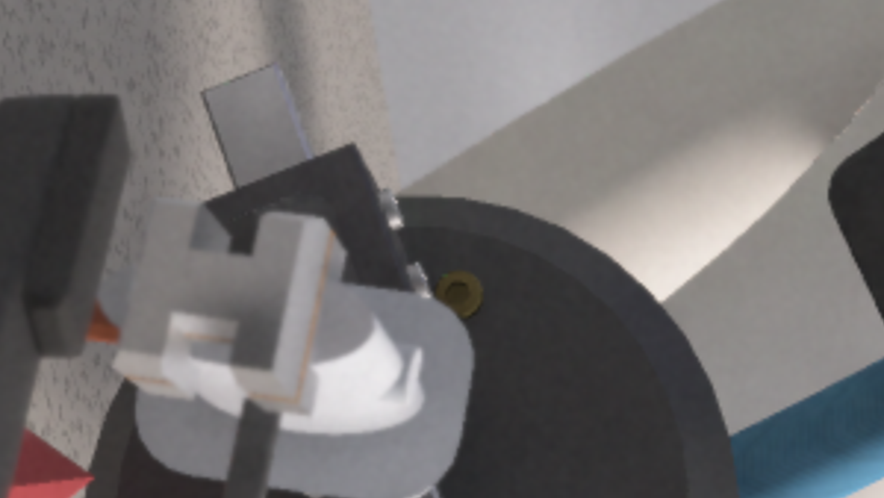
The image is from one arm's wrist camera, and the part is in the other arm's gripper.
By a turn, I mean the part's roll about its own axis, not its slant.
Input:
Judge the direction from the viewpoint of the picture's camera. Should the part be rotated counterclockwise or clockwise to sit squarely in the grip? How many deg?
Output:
Counterclockwise, 30.9°

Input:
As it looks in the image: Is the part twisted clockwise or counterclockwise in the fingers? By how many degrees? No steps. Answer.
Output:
Clockwise, 30.9°

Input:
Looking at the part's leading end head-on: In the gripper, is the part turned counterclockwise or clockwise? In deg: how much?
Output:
Clockwise, 30.9°
